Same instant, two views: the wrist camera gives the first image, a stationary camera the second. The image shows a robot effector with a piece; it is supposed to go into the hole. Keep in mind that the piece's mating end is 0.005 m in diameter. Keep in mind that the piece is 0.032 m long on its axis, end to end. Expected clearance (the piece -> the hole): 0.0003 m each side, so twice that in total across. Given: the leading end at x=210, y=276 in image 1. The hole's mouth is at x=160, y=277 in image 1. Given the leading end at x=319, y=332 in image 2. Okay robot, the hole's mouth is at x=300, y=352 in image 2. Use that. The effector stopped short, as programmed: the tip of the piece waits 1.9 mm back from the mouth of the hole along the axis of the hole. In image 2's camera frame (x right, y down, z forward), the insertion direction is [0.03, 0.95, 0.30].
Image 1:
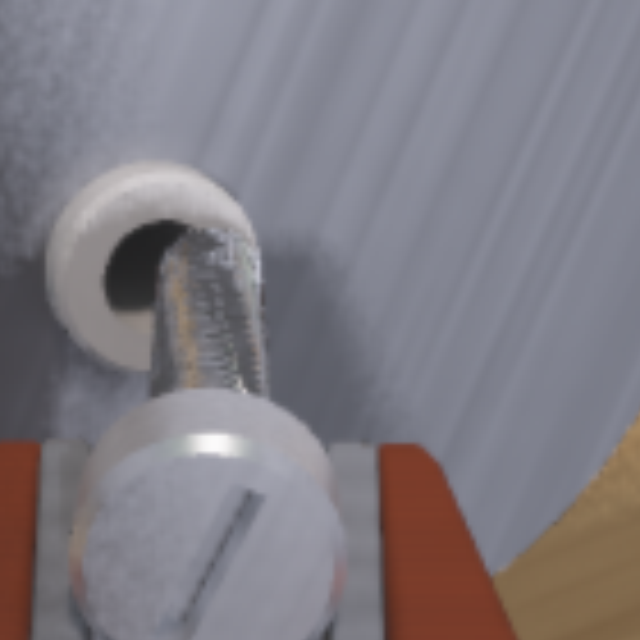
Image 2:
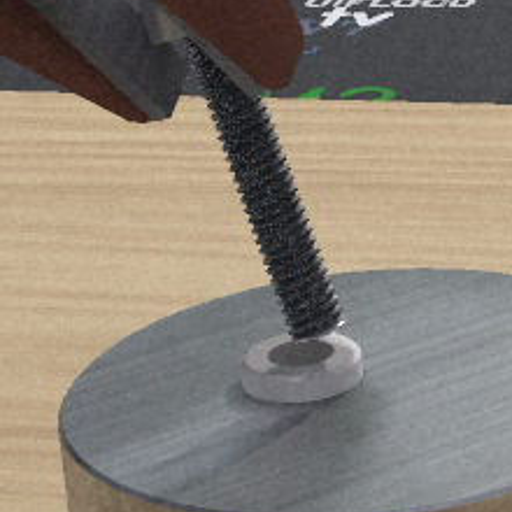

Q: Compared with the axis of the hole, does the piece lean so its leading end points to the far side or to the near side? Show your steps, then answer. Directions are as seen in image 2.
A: If it were straight, the piece would be seen about 68° from end-on
It's seen about 78° from end-on
Its tail end leans 78 - 68 = 10° to the far side, so its leading end points to the near side
Answer: near side
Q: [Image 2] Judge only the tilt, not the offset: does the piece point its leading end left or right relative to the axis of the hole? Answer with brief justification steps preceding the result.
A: Leading end at x=319, y=332
20 mm back along its center line: x=238, y=108
If it were straight, that would be at x=300, y=105
The difference has a component of 62.9 px left
At about 12.46 px/mm, that's 62.9 / 12.46 = 5.0 mm
Its tail end leans asin(5.0 / 20) = 14° that way, so its leading end points right
Answer: right
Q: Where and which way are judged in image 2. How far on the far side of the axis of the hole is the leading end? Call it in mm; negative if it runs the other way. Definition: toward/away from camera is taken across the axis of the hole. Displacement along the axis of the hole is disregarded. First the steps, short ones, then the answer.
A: Image 2: leading end at x=319, y=332, hole at x=300, y=352
Image 1: leading end at x=210, y=276, hole at x=160, y=277
Let g be the gap along the axis, d the offset away from image 2's camera, and s the offset to the right in image 2
s ≈ 1.7 mm
In image 2 it looks 1.5 mm out along the axis: 0.92 g + 0.39 d = 1.5
In image 1 it looks 1.6 mm out along the axis: 0.41 g - 0.91 d + 0.09 s = 1.6
Solving: g = 1.9 mm, d = -0.7 mm
Answer: -0.7
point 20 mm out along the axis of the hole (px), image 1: x=307, y=422
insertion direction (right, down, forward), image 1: [-0.30, -0.35, 0.89]
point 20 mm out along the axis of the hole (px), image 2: x=281, y=126
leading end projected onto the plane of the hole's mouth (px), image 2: x=321, y=354
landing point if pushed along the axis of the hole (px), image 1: x=197, y=265
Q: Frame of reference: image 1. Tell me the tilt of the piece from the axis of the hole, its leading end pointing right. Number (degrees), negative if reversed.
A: +18
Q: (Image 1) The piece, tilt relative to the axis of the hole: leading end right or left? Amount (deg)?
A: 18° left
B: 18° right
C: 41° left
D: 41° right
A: B
